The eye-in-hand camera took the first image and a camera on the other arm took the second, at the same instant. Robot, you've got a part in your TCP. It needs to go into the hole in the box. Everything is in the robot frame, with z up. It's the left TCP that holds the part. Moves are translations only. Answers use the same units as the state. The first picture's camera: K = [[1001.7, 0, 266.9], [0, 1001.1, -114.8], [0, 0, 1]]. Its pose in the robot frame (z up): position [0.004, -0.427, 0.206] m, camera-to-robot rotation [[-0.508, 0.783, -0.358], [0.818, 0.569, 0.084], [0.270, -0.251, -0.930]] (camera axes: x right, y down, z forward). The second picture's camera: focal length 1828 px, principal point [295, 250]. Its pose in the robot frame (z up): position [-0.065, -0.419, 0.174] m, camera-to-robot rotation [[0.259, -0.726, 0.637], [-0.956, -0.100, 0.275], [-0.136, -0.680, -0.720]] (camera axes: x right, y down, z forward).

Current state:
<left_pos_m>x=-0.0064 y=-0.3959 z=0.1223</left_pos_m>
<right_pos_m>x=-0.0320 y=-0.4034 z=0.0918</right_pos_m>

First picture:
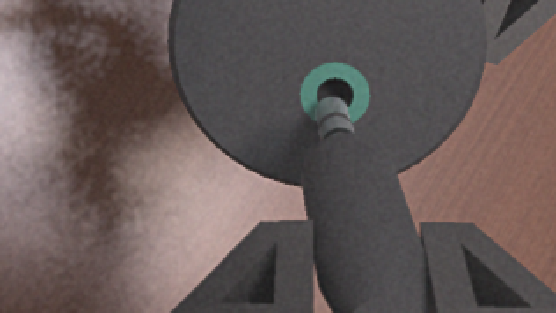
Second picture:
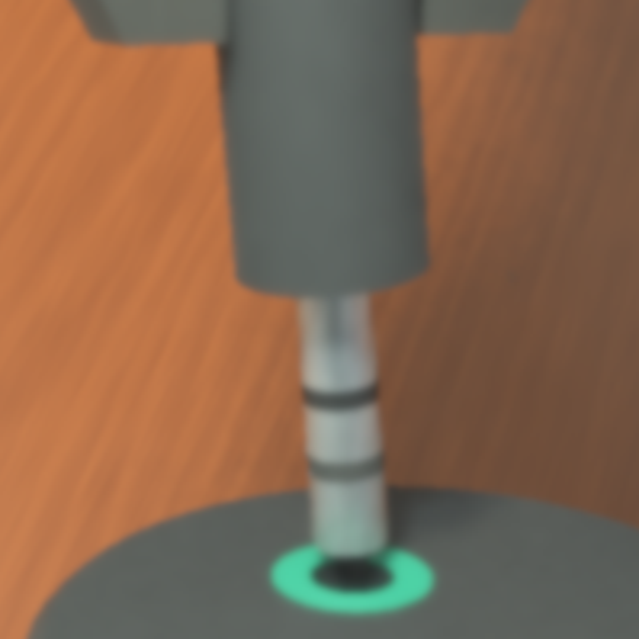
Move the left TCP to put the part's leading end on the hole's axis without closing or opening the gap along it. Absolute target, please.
x=-0.0076 y=-0.3963 z=0.1231
